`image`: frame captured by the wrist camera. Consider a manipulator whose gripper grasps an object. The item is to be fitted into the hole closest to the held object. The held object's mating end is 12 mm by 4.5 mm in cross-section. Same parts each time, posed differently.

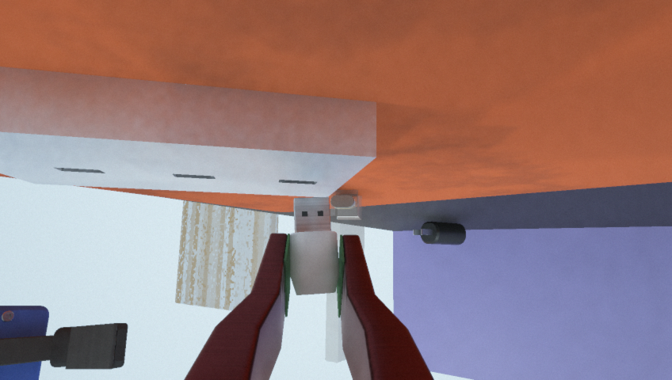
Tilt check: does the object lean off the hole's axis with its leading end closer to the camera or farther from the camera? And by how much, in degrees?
Farther, 3.9°
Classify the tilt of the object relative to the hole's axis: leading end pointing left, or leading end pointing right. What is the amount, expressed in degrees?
Left, 4.4°
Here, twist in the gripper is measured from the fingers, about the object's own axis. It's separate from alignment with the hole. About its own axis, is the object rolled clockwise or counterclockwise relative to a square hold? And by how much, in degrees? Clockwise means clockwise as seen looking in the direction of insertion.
Clockwise, 6.3°
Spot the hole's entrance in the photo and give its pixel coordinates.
(297, 182)
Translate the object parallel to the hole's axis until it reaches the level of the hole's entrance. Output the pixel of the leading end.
(311, 184)
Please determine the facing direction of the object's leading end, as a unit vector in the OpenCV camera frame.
[-0.06, -0.97, 0.22]

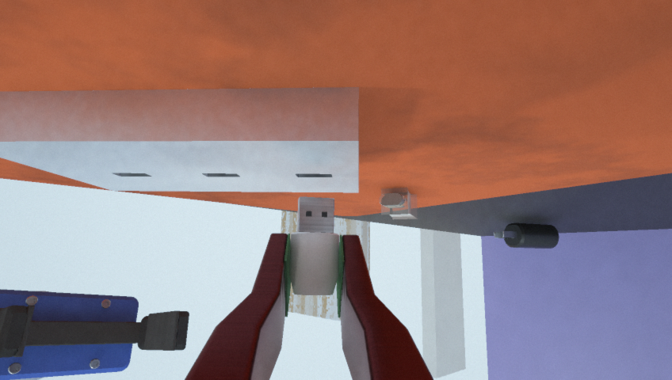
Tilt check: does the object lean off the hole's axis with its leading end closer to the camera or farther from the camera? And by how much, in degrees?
Closer, 0.3°
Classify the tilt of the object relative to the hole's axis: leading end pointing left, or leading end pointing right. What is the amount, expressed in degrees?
0.0°
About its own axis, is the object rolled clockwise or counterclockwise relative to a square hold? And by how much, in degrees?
Clockwise, 8.2°
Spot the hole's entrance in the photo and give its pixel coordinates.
(314, 175)
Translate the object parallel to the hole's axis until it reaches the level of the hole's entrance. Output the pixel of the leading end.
(316, 174)
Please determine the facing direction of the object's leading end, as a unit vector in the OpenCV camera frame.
[0.02, -0.98, 0.18]

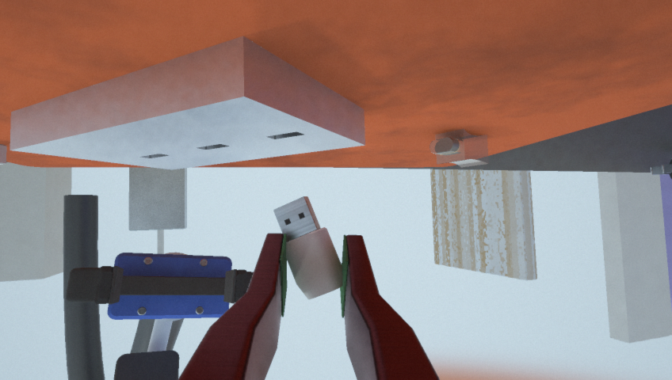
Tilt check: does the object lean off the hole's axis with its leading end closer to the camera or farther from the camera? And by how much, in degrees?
Farther, 5.3°
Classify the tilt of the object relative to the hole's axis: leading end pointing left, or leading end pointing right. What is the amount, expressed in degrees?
Left, 20.2°
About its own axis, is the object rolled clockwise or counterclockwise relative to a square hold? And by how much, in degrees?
Counterclockwise, 17.3°
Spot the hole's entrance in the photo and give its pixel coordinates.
(285, 135)
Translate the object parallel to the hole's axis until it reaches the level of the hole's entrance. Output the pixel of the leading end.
(289, 136)
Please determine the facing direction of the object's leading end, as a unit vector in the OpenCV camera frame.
[-0.38, -0.92, 0.11]

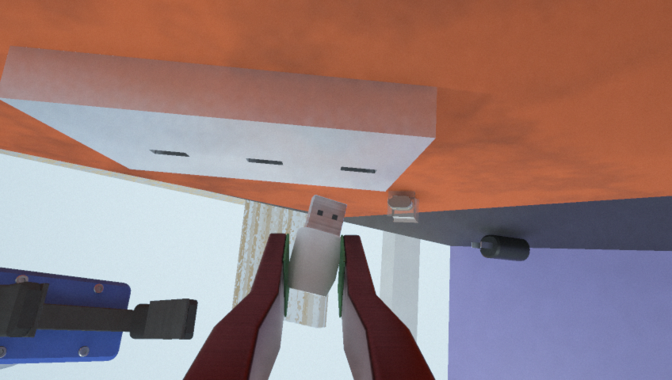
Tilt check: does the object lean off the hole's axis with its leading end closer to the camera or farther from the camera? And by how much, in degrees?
Farther, 5.7°
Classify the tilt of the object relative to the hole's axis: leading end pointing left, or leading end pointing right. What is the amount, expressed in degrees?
Right, 8.6°
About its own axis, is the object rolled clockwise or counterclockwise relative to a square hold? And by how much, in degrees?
Clockwise, 13.7°
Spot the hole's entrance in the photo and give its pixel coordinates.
(358, 170)
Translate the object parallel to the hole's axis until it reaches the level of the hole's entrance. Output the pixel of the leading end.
(332, 167)
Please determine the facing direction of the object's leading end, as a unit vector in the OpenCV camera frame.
[0.23, -0.93, 0.28]

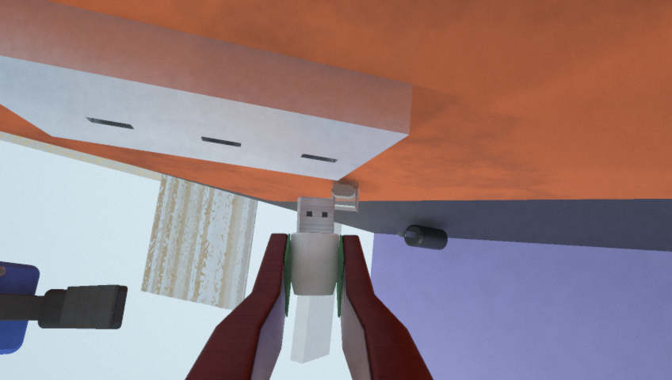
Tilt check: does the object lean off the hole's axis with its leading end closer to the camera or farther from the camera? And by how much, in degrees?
Closer, 0.5°
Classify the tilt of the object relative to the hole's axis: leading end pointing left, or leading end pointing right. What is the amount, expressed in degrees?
Left, 4.8°
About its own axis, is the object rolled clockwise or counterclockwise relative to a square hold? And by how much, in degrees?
Clockwise, 12.5°
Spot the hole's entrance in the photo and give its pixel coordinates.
(319, 158)
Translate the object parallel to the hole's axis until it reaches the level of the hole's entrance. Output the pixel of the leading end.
(320, 157)
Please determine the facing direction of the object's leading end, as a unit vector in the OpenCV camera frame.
[0.02, -0.99, 0.16]

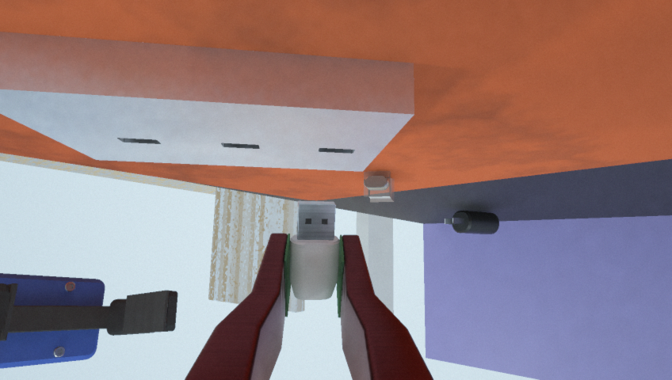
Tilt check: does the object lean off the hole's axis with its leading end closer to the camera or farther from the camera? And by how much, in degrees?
Closer, 20.3°
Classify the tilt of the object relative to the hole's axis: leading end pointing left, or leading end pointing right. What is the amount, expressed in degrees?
Right, 1.3°
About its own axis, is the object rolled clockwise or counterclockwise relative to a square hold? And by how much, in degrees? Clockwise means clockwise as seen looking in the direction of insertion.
Clockwise, 5.4°
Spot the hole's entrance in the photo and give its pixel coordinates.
(336, 150)
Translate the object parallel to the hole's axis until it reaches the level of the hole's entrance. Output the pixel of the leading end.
(318, 142)
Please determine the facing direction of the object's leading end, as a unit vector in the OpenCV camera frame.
[0.05, -0.98, -0.19]

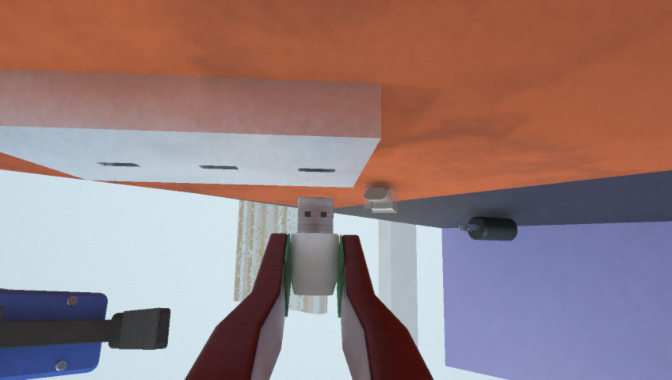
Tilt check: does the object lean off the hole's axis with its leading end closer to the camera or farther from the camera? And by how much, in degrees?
0.0°
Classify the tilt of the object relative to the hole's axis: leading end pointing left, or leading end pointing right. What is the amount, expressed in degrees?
0.0°
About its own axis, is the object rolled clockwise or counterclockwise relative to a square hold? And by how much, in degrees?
0.0°
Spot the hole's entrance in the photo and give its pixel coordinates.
(316, 170)
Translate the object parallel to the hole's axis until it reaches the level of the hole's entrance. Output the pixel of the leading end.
(316, 170)
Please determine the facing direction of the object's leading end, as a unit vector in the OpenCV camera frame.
[0.02, -0.99, 0.16]

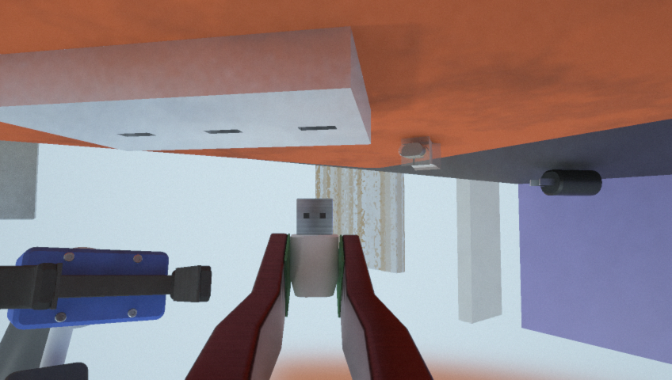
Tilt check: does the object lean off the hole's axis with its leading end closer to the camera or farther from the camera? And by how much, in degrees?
0.0°
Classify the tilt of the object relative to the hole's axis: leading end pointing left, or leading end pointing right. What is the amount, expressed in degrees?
0.0°
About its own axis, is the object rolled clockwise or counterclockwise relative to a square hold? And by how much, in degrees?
Clockwise, 0.1°
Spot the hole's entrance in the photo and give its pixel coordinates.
(317, 128)
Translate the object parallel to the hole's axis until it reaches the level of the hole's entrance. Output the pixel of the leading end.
(314, 129)
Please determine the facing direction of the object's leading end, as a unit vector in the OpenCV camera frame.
[0.00, -1.00, 0.05]
